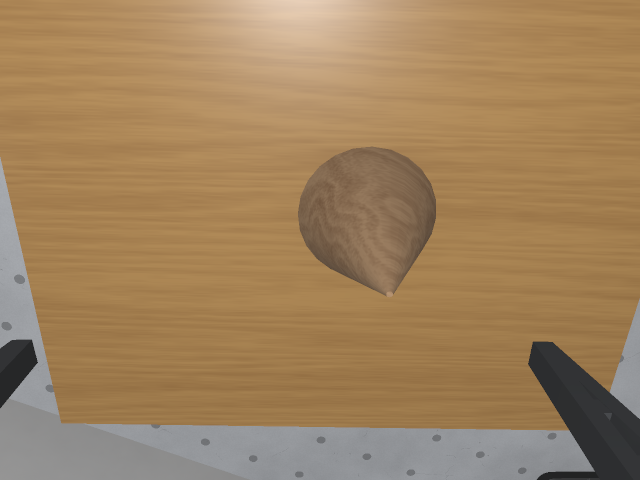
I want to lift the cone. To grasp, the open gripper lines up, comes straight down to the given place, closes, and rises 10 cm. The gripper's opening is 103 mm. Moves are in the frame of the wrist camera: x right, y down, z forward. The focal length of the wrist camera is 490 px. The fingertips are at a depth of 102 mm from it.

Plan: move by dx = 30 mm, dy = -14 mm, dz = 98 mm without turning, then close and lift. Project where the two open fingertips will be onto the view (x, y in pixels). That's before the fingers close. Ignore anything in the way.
(248, 262) and (501, 263)

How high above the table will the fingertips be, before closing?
59 mm

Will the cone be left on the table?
No.
